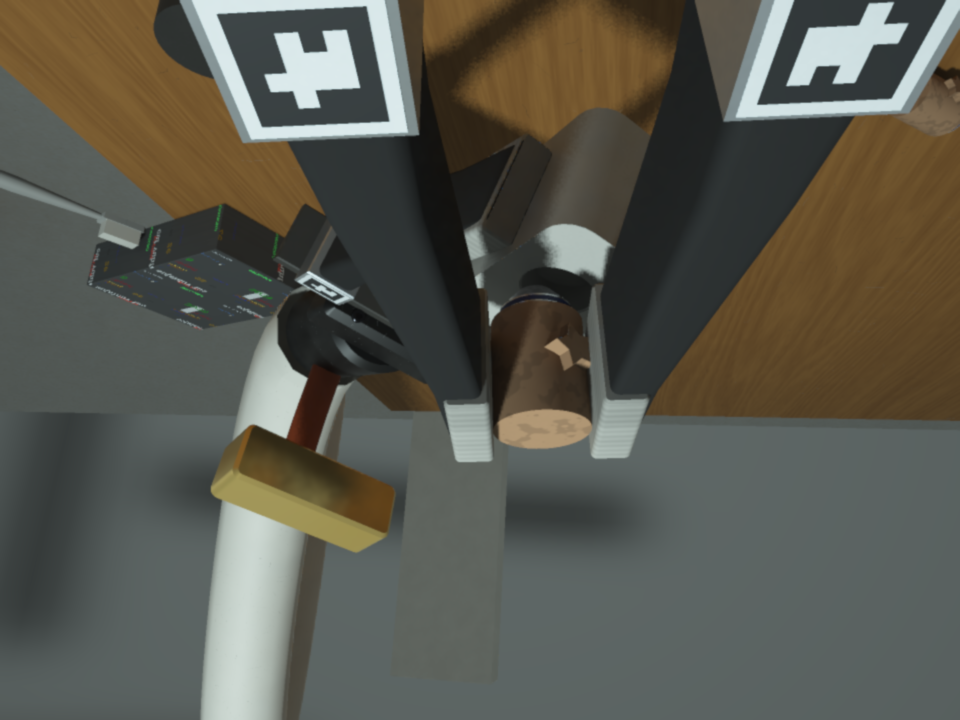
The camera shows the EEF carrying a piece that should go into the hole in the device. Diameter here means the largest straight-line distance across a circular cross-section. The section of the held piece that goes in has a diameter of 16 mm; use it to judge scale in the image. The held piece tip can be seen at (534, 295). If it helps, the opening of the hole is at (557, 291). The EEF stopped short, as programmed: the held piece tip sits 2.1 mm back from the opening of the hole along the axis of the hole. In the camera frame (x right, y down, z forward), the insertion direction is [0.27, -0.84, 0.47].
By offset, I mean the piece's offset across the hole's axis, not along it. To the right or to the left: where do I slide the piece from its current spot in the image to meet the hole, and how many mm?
To the right, 4.5 mm
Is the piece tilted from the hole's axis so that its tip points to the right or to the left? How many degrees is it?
16° left
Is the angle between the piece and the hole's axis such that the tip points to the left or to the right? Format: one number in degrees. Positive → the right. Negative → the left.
-16
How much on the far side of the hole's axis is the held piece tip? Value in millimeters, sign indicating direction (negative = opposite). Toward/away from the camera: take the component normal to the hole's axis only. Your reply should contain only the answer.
0.8
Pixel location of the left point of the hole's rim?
(521, 281)
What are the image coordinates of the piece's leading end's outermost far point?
(532, 305)
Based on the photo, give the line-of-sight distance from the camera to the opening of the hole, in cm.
16.6 cm
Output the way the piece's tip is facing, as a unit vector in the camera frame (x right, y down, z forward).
[-0.01, -0.87, 0.49]
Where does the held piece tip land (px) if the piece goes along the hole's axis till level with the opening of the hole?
(536, 288)
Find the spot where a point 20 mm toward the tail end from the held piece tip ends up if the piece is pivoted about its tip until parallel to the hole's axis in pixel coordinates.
(511, 372)
